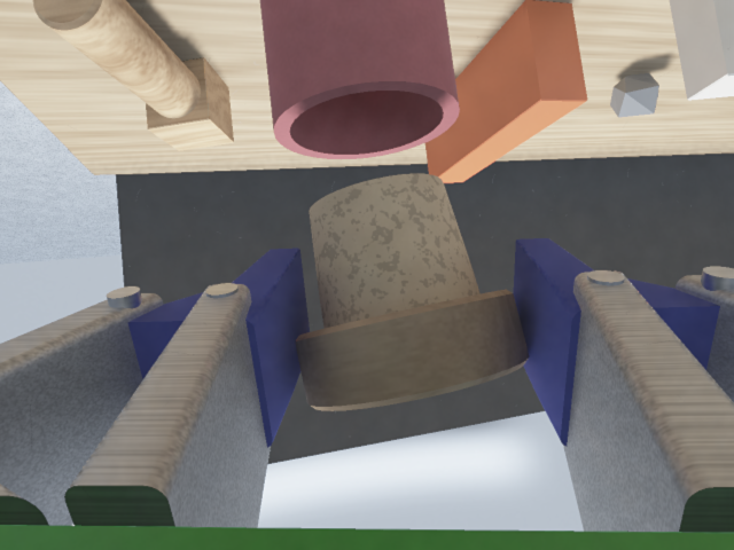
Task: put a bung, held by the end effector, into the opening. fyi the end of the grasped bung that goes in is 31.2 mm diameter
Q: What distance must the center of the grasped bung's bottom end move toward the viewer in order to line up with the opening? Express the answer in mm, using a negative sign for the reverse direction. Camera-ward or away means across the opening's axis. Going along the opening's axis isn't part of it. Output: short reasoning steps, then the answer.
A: Leading end at (376, 199), opening at (366, 127)
Gap along the axis ≈ 14.8 mm
Pushed straight in, it lands at (367, 131)
Its miss has a component of 3.6 px away from the viewer
Scale that way ≈ 1.88 px/mm
Offset = 3.6 / 1.88 = 1.9 mm
Answer: 1.9
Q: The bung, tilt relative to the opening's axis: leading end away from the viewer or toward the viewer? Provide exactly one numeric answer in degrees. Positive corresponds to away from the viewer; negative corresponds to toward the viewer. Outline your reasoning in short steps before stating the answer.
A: If it were straight, the bung would be seen about 76° from end-on
It's seen about 75° from end-on
Its back end leans 76 - 75 = 1° toward the viewer, so its leading end points away from the viewer
Answer: 1
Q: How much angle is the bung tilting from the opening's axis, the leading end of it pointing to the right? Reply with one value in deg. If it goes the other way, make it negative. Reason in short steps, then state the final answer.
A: Leading end at (376, 199)
30 mm back along its center line: (408, 343)
If it were straight, that would be at (393, 345)
The difference has a component of 14.8 px to the right
At about 5.0 px/mm, that's 14.8 / 5.0 = 3.0 mm
Its back end leans asin(3.0 / 30) = 6° that way, so its leading end points to the left
Answer: -6
